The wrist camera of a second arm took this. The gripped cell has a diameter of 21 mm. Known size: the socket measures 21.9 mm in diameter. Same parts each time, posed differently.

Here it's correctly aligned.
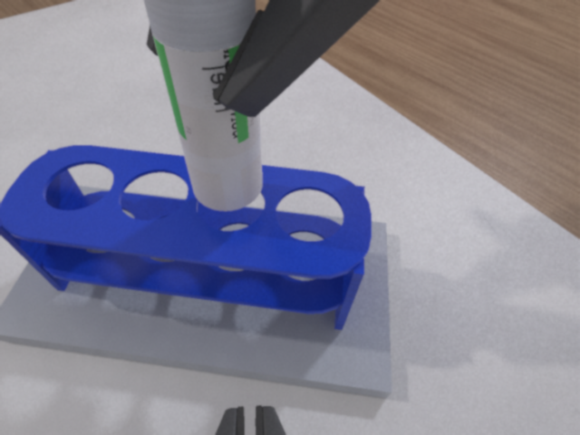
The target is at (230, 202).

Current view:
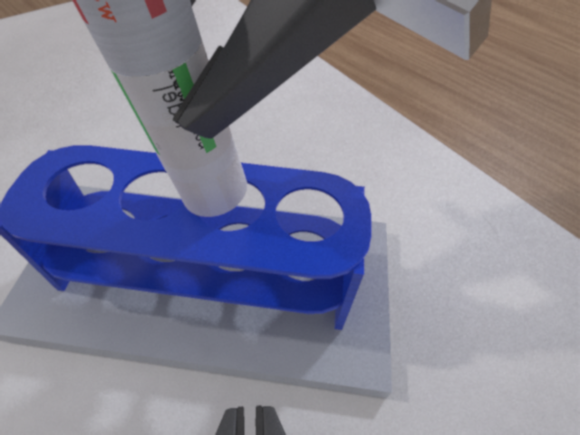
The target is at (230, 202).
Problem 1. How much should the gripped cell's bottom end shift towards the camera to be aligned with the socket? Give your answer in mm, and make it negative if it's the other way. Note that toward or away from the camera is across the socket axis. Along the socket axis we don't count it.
3.5
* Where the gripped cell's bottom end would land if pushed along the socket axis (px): (216, 196)
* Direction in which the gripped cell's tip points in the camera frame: [0.12, 0.59, 0.80]

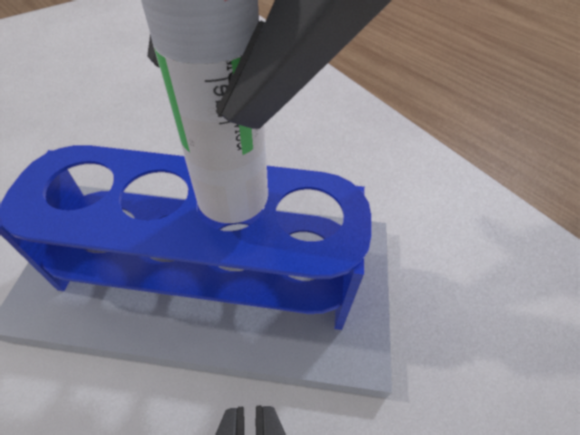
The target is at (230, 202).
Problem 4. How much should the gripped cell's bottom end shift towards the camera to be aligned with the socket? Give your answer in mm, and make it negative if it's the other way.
-4.3
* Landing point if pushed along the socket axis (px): (235, 212)
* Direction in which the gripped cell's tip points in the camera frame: [-0.01, 0.62, 0.79]

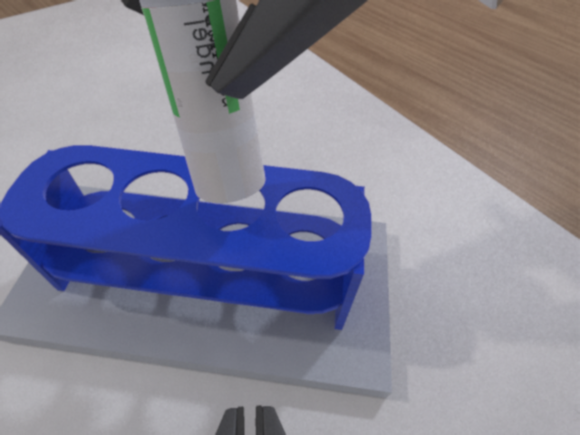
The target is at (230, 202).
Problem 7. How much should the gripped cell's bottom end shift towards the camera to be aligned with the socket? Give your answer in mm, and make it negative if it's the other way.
-1.6
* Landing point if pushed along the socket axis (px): (233, 206)
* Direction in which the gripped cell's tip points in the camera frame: [0.10, 0.81, 0.58]

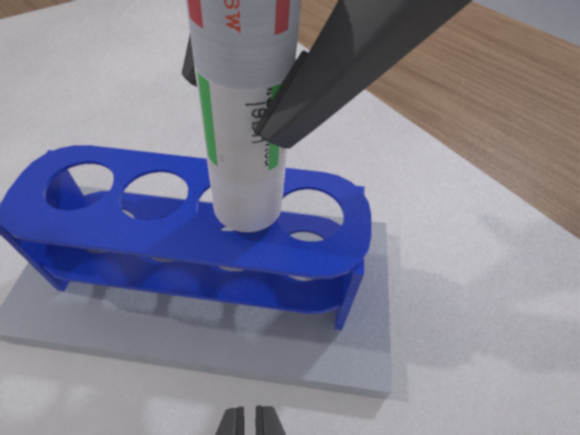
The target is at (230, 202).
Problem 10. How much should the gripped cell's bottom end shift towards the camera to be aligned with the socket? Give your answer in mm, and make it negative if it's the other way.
-4.5
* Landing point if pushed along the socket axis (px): (248, 211)
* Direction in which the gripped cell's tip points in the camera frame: [-0.07, 0.61, 0.79]

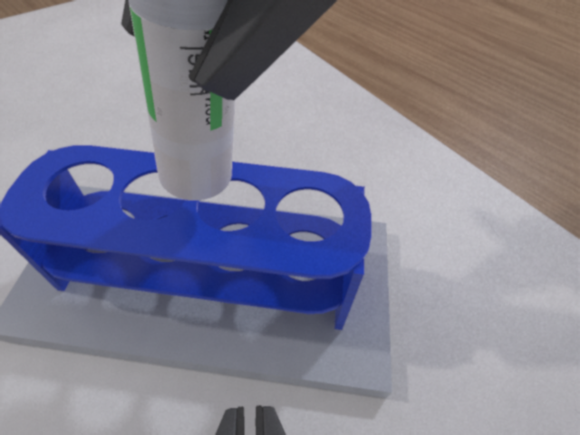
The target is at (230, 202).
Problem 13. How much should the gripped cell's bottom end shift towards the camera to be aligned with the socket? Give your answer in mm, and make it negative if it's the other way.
2.6
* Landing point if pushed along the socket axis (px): (202, 201)
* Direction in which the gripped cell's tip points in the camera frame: [-0.15, 0.61, 0.78]

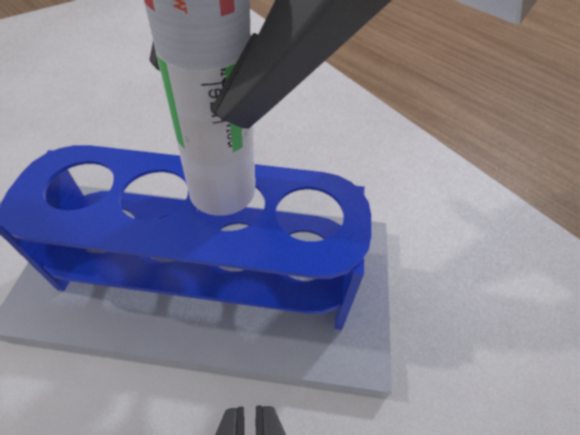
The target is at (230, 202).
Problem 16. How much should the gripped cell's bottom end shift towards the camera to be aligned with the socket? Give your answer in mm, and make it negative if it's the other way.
3.4
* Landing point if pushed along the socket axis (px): (223, 195)
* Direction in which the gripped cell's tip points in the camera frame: [-0.05, 0.62, 0.78]

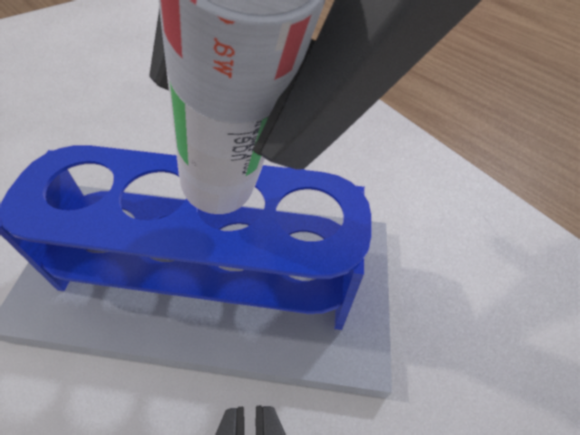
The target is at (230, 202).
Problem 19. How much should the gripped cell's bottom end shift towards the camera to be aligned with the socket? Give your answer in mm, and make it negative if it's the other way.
-3.1
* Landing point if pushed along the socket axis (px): (223, 211)
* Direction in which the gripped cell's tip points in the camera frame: [-0.22, 0.30, 0.93]
